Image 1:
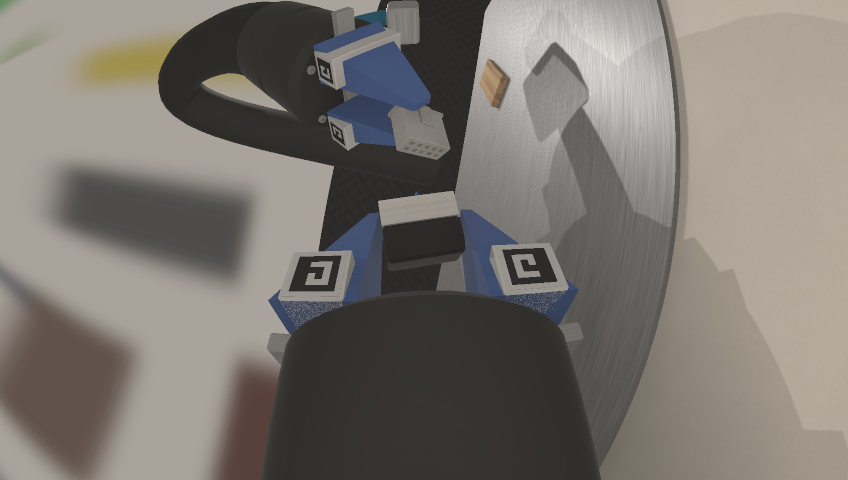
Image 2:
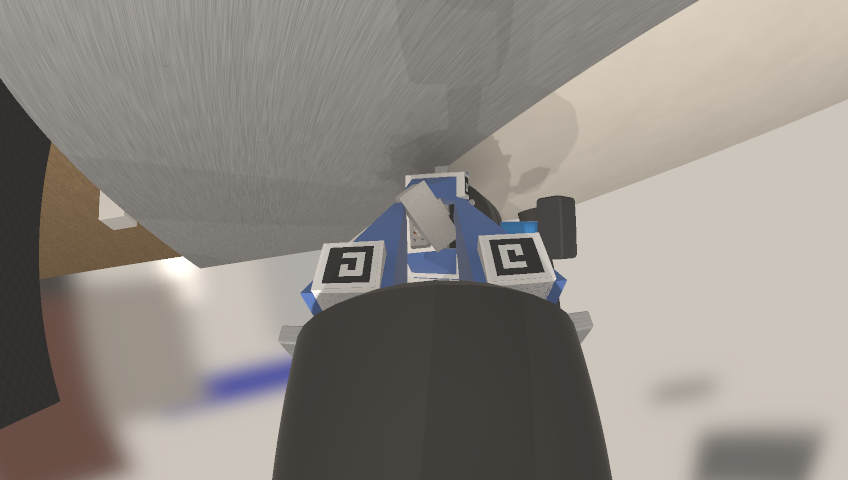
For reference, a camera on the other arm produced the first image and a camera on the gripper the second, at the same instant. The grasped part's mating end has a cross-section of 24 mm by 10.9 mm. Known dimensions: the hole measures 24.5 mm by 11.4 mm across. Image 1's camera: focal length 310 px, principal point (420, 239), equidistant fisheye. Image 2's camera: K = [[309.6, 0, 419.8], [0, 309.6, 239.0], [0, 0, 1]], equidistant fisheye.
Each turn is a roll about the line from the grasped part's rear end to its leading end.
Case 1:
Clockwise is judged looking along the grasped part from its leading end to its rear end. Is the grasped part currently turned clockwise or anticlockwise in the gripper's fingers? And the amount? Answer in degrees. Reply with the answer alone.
31.8 degrees clockwise

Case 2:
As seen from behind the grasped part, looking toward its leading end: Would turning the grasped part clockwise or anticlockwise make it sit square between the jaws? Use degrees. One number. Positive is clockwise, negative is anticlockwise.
31.8

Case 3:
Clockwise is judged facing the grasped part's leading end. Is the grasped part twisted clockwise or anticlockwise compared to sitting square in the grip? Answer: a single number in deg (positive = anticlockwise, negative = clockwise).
-31.8

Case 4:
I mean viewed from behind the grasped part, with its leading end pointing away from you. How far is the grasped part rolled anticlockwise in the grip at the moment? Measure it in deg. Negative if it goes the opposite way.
31.8
